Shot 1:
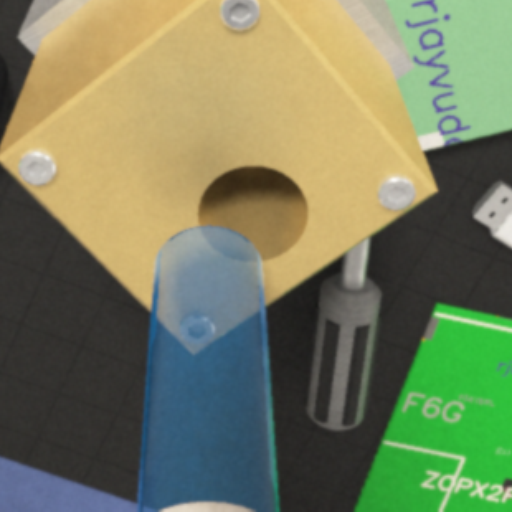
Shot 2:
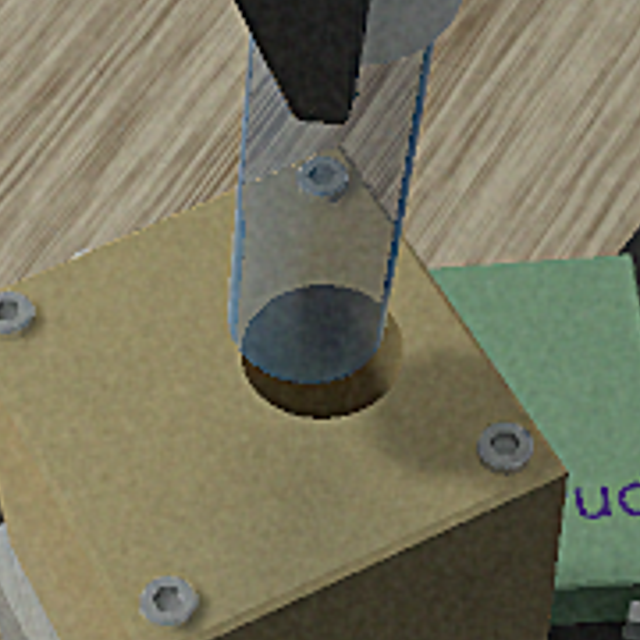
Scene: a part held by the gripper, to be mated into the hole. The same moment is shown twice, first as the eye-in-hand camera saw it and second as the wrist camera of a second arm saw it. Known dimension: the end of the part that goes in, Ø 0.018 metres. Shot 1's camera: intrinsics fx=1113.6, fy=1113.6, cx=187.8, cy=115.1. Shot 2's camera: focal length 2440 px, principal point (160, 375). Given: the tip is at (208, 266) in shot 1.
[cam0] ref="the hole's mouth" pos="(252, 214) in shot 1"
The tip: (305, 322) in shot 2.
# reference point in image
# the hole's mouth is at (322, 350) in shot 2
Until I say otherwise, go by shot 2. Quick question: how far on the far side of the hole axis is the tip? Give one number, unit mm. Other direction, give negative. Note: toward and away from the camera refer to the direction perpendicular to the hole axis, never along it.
-8

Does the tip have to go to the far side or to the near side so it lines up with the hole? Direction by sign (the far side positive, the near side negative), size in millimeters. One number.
8

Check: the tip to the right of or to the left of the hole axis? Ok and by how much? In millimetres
2 mm left

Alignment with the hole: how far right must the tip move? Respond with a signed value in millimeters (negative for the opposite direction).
2

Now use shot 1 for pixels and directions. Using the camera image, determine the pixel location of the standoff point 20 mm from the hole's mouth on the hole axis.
(256, 275)

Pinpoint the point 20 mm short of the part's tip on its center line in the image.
(208, 348)

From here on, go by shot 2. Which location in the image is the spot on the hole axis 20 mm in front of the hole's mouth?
(319, 252)

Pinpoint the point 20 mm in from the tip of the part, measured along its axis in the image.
(319, 217)

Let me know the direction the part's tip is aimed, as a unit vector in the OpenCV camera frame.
[-0.02, 0.54, 0.84]

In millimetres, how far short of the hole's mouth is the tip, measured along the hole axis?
17 mm

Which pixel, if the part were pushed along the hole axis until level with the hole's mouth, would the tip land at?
(309, 404)

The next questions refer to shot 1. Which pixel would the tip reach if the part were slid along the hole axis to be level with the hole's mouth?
(208, 214)
